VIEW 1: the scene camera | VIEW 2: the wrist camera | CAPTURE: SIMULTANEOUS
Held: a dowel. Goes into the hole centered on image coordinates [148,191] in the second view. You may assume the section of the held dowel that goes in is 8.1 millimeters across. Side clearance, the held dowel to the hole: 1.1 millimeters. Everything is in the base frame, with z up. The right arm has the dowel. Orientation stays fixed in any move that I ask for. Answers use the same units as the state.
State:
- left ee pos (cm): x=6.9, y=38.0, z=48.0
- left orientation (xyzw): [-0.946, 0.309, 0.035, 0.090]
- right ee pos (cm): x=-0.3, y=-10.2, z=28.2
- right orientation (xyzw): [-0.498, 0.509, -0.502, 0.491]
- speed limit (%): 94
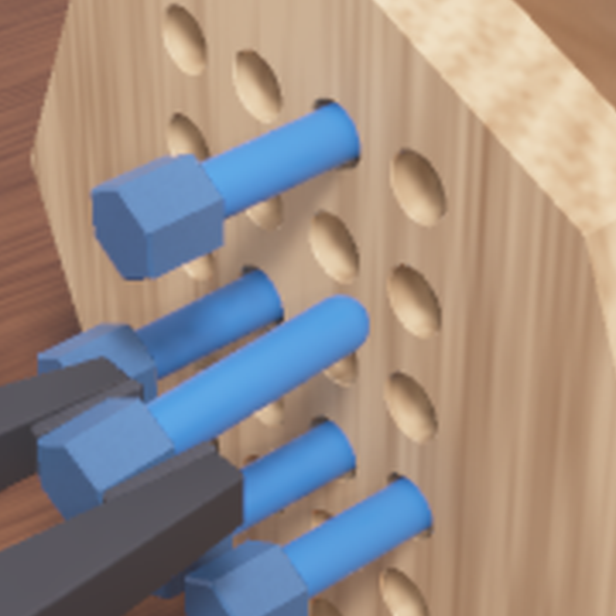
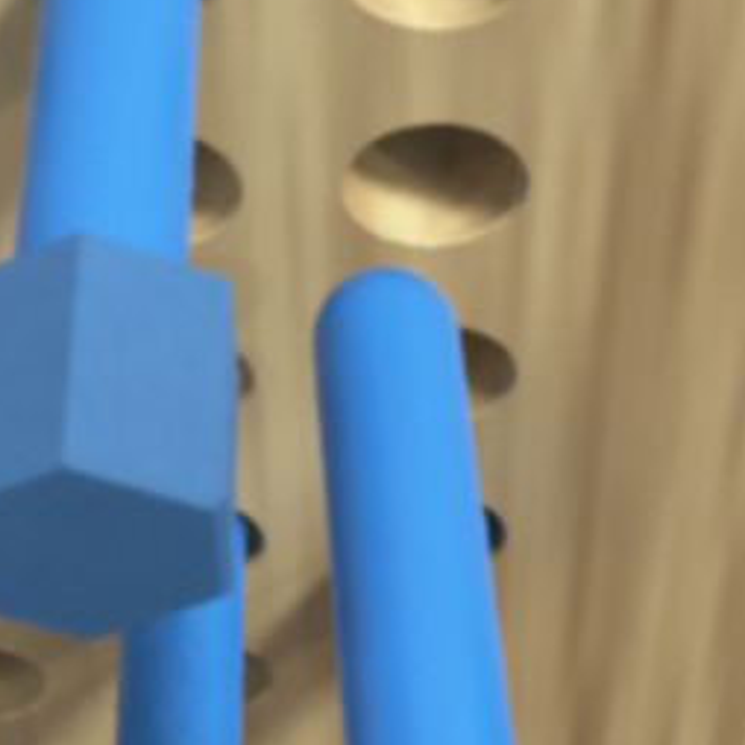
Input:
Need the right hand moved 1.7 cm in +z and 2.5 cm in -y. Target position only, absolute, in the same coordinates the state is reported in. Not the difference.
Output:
x=-0.3, y=-12.7, z=29.9
